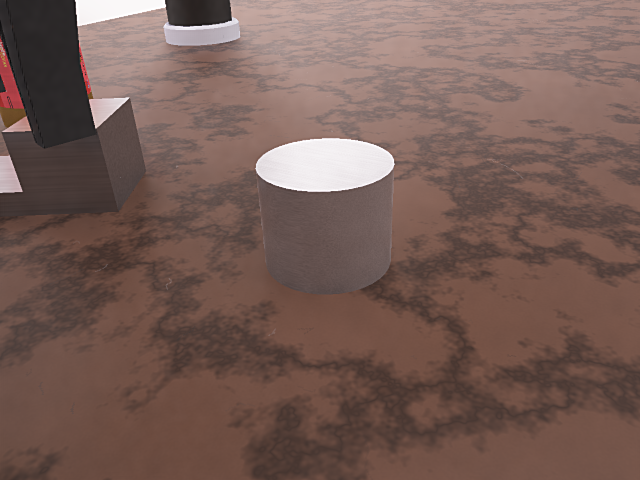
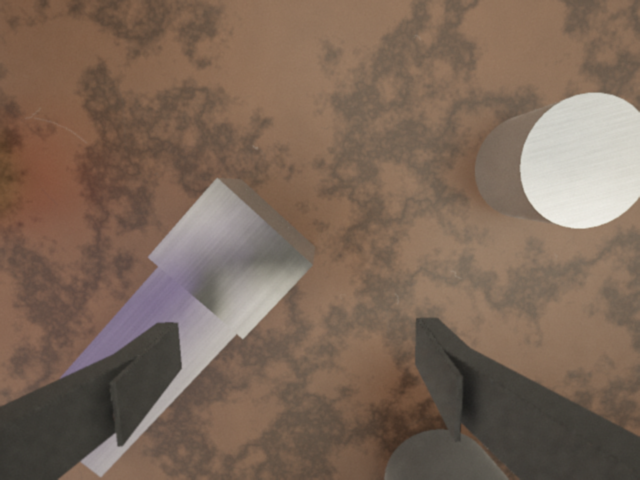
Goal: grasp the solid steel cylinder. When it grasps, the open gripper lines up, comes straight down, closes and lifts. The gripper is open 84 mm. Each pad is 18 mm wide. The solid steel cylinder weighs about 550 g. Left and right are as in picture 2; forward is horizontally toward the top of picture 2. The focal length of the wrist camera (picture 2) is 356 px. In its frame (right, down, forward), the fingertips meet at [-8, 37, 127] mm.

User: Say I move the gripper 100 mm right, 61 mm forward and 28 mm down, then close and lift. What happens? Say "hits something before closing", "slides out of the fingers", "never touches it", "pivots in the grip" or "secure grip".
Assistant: secure grip

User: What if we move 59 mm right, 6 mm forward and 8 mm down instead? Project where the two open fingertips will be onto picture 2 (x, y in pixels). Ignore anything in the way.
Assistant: [344, 322] and [568, 318]

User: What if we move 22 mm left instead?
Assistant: [119, 345] and [353, 341]

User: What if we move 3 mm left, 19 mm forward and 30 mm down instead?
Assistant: [199, 272] and [393, 268]

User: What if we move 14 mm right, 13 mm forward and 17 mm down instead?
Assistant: [229, 297] and [439, 293]

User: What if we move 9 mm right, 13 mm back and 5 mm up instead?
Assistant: [203, 387] and [444, 384]

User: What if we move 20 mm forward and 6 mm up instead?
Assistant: [170, 295] and [422, 290]
